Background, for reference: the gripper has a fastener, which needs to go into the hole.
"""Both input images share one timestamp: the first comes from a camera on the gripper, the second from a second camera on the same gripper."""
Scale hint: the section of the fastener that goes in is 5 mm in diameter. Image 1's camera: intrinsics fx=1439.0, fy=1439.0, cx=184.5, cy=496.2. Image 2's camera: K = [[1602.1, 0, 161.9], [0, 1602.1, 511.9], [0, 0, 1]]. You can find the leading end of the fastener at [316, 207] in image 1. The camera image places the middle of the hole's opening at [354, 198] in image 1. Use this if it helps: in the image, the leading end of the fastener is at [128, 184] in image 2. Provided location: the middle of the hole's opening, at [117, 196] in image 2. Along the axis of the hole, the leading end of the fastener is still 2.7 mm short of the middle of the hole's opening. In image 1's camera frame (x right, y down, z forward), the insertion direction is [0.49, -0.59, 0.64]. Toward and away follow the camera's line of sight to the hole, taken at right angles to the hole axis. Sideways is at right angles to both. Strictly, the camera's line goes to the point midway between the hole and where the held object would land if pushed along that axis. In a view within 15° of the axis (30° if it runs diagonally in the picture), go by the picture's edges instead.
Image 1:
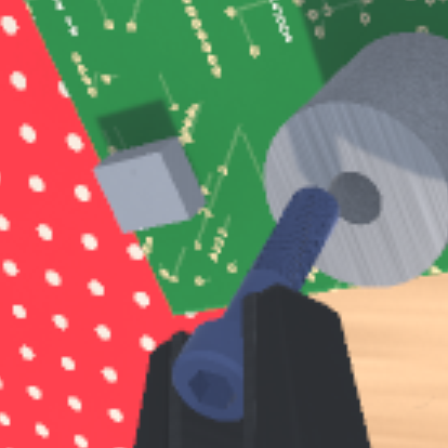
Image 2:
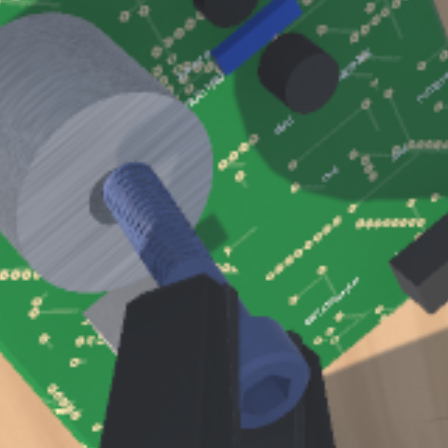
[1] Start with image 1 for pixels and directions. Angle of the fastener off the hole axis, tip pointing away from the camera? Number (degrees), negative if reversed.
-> -1
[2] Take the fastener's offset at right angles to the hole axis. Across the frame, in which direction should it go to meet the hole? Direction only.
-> right
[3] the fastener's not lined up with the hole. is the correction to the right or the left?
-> to the right
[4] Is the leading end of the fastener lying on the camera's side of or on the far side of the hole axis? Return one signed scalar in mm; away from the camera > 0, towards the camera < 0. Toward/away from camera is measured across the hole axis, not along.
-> +1.7
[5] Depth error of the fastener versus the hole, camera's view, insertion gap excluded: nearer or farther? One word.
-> farther
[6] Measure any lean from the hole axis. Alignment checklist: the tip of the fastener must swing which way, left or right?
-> right
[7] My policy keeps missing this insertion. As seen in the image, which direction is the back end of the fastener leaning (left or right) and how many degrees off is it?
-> Right, 9 degrees
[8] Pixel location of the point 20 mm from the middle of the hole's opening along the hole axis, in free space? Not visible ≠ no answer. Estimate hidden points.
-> [258, 305]
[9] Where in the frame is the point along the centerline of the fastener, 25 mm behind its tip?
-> [219, 377]
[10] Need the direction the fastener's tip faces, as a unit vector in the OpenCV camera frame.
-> [0.38, -0.70, 0.61]
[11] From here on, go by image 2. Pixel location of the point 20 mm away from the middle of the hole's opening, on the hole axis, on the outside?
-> [236, 316]
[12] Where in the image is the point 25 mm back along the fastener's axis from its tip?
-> [257, 381]
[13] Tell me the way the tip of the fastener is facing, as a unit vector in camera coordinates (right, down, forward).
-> [-0.40, -0.71, 0.58]
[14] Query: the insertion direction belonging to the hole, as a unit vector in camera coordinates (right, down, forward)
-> [-0.49, -0.60, 0.63]
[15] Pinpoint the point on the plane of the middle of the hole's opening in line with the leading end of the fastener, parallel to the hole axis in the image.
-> [113, 169]
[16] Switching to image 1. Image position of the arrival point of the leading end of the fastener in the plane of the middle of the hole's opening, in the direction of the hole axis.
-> [328, 193]
